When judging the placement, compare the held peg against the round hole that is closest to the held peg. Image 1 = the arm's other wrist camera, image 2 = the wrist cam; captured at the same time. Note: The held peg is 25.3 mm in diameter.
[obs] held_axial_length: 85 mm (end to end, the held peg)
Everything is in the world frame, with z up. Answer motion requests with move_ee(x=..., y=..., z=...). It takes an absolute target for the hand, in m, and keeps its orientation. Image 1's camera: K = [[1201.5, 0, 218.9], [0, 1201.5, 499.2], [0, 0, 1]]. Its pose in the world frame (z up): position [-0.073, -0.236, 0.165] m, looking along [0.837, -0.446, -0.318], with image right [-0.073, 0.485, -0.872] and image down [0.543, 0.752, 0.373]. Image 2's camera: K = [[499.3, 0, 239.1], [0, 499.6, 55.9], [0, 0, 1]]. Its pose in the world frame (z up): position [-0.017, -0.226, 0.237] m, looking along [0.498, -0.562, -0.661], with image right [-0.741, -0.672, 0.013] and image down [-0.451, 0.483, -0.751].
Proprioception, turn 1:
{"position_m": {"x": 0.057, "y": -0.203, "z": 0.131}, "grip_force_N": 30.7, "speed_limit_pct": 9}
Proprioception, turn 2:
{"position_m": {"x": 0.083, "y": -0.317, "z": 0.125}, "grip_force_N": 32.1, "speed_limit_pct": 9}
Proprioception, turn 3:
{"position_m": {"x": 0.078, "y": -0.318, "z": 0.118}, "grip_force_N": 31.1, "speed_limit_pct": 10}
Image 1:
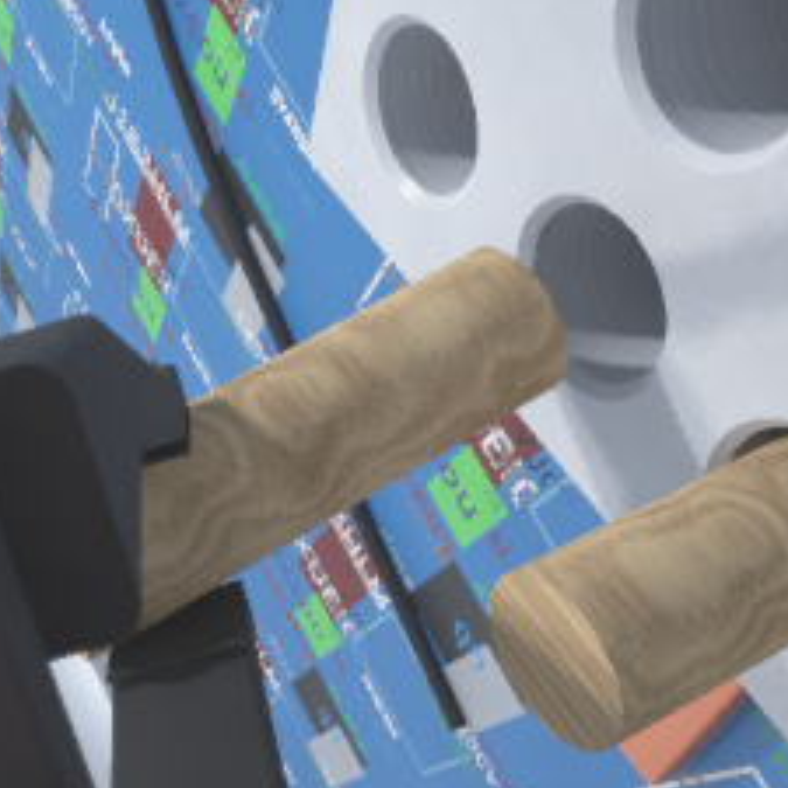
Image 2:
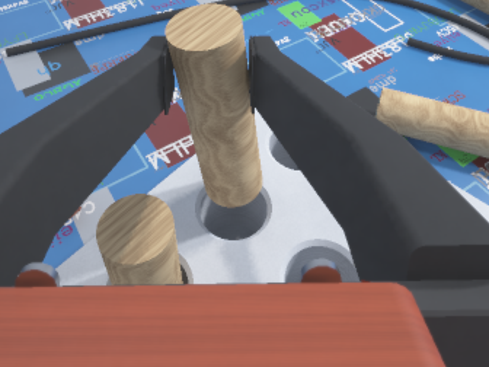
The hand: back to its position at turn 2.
move_ee(x=0.083, y=-0.317, z=0.125)
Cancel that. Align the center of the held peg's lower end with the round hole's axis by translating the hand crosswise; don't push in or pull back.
move_ee(x=0.074, y=-0.314, z=0.118)
